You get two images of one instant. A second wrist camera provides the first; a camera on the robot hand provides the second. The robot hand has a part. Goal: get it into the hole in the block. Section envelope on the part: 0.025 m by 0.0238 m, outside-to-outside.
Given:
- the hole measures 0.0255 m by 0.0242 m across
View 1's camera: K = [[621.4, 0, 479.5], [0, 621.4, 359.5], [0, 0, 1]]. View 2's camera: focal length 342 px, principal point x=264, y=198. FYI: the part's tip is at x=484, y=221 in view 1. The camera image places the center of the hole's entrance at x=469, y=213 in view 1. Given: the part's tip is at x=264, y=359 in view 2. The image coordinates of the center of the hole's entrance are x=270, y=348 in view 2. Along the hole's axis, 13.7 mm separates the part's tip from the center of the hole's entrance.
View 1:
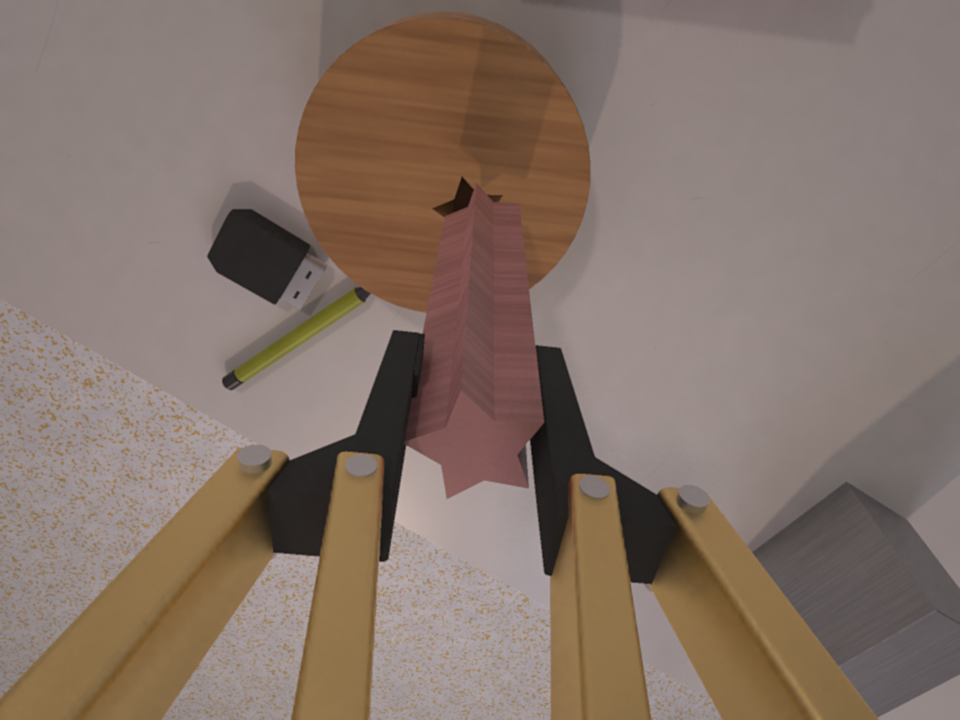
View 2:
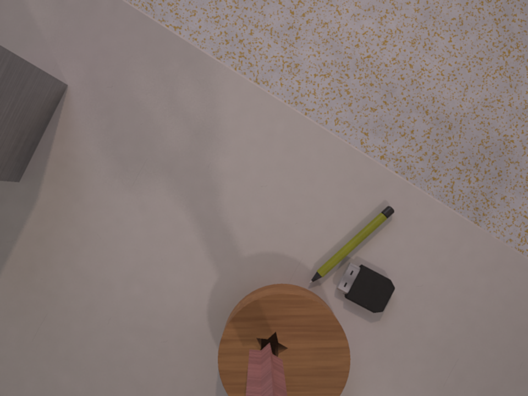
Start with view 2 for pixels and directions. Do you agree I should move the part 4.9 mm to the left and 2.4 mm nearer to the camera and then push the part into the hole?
Not yet. That move goes the wrong way. Move the part 4.9 mm to the right and 2.4 mm nearer to the camera. Then slide it straight in.
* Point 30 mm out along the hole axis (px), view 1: x=467, y=245
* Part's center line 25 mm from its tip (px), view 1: x=483, y=250
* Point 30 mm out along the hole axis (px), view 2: x=271, y=367
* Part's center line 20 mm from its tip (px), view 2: x=264, y=373
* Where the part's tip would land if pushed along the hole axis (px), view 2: x=264, y=351
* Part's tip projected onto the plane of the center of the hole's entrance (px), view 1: x=484, y=207
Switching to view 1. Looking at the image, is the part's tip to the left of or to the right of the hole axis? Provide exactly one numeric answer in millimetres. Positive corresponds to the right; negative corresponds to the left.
5.1
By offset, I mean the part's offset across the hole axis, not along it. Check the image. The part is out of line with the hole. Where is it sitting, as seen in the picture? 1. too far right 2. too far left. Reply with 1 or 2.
1
